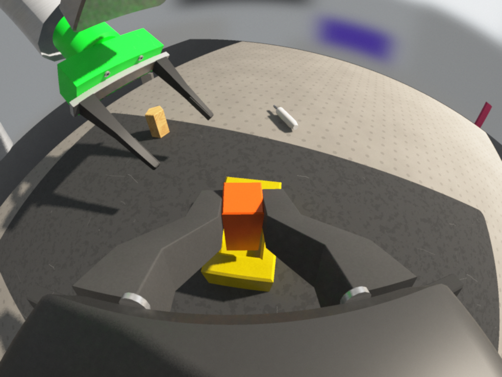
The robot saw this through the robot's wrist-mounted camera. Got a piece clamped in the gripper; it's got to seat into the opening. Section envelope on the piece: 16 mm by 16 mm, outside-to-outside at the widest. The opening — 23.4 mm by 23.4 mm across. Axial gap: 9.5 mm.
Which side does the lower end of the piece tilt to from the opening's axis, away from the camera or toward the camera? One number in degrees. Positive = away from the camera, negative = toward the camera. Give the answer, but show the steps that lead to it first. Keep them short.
If it were straight, the piece would be seen about 26° from end-on
It's seen about 27° from end-on
Its top leans 27 - 26 = 1° away from the camera, so its lower end points toward the camera
Answer: -1
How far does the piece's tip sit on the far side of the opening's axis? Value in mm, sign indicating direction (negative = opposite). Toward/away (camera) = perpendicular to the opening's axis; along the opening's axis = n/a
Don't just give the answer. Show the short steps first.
Lower end at [242, 237], opening at [242, 235]
Gap along the axis ≈ 9.5 mm
Pushed straight in, it lands at [242, 244]
Its miss has a component of 8.6 px toward the camera
Scale that way ≈ 1.57 px/mm
Offset = 8.6 / 1.57 = 5.5 mm
Answer: -5.5
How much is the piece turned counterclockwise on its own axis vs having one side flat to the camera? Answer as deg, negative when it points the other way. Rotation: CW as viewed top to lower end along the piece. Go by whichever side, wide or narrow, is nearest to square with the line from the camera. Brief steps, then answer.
Across its lower end, its midline runs from [228, 237] to [256, 236]
Square to the camera, that would run from [228, 236] to [256, 237]
So it's rolled about 2° counterclockwise
Answer: +2
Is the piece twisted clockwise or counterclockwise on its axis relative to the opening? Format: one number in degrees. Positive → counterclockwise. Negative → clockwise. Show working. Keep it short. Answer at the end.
Across its lower end, its midline runs from [228, 237] to [256, 236]
Matched to the opening, that would run from [228, 235] to [256, 239]
So it's rolled about 10° counterclockwise
Answer: +10
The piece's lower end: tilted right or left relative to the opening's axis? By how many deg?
left, 2°
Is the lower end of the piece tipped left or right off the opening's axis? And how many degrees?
left, 2°
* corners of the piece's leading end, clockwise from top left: [228, 225], [255, 224], [256, 249], [227, 250]
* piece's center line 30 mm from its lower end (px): [242, 203]
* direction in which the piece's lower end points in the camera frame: [-0.03, 0.64, 0.77]
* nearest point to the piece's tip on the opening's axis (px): [241, 228]
